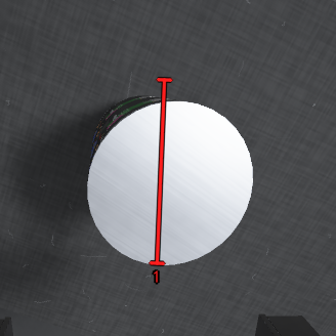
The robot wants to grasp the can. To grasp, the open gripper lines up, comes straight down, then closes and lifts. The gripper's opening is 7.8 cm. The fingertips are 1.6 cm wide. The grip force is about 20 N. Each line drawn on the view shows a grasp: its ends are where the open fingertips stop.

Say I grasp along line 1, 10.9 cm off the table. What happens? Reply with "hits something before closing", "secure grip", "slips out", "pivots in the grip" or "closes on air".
secure grip
